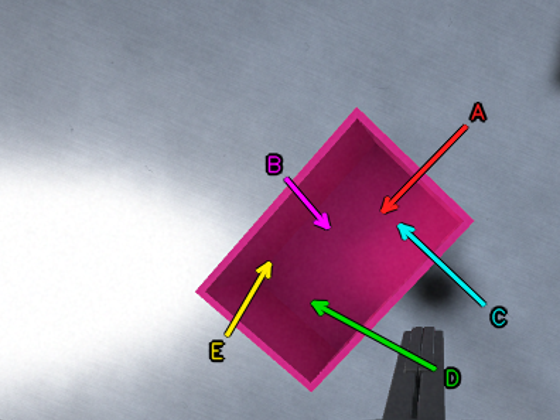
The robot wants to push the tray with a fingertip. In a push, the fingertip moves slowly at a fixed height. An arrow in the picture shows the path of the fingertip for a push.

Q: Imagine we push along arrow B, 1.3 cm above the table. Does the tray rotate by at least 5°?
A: No.
